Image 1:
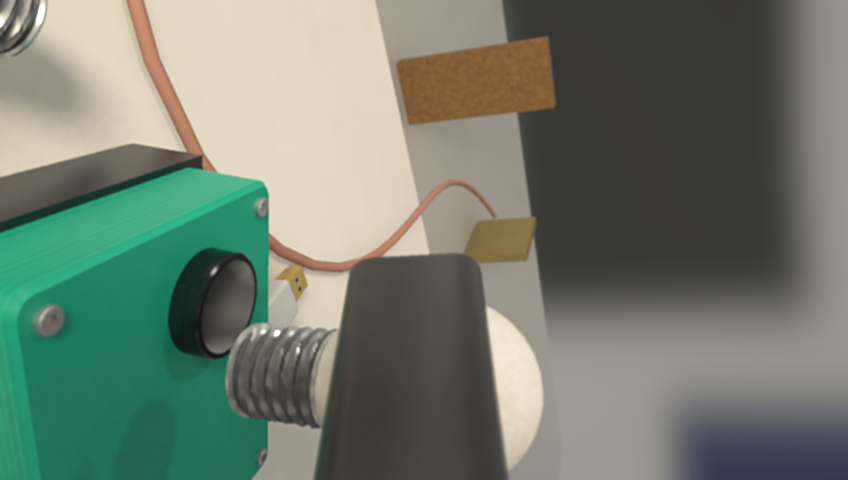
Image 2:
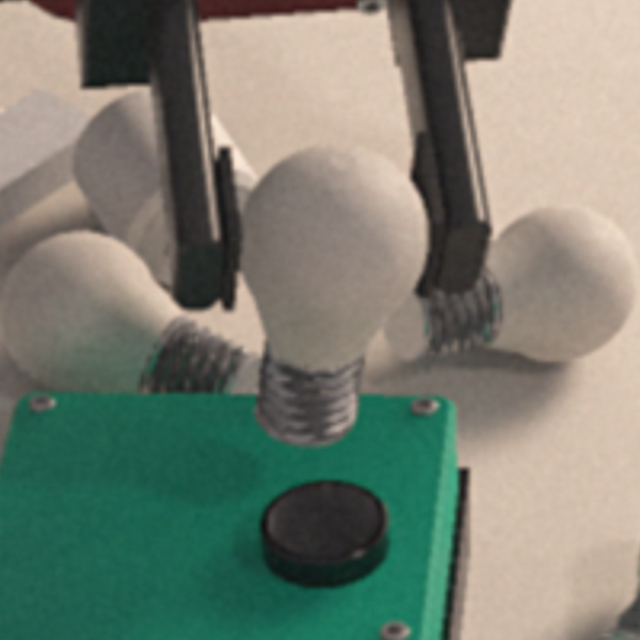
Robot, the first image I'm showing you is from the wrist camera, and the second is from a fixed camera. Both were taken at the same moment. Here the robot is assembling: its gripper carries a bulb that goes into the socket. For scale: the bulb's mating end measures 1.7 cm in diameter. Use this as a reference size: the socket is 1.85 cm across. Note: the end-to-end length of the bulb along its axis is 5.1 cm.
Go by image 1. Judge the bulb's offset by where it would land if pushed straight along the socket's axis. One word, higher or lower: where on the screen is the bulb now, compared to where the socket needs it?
lower

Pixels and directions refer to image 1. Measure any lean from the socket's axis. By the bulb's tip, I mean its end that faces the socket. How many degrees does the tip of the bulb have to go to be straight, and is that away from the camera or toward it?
7°, toward the camera

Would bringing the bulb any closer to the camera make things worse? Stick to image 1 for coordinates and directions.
Yes

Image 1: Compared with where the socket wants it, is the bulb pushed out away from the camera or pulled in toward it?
Pulled in

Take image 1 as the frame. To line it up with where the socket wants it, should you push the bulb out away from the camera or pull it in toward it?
Push out

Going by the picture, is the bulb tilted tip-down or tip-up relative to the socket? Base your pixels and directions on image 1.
tip-down
